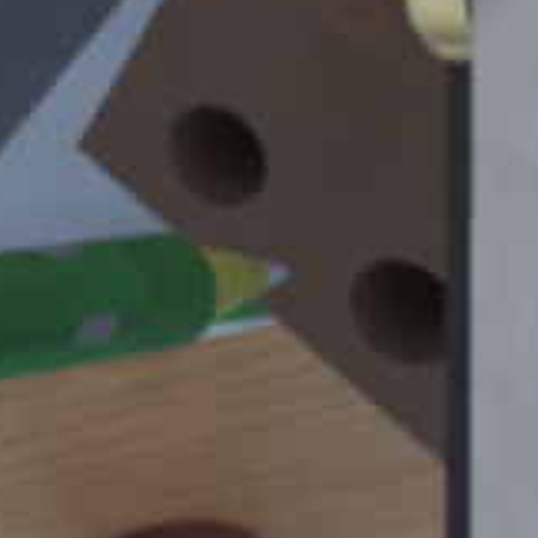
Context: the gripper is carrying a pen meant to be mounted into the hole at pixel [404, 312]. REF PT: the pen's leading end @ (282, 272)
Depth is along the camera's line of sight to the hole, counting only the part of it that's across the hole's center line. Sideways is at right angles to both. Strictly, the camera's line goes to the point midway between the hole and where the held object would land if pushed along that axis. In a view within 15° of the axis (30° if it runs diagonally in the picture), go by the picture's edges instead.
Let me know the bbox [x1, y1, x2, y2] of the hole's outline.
[349, 259, 463, 366]

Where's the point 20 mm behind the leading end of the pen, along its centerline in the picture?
(117, 297)

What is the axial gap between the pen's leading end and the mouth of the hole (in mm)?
7

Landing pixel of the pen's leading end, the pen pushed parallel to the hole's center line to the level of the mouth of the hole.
(335, 234)

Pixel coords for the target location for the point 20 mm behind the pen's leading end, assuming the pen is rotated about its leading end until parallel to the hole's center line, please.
(115, 390)

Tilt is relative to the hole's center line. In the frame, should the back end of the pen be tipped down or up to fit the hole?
down

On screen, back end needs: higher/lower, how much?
Lower, 13°

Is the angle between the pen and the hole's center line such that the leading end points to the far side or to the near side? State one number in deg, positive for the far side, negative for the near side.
14
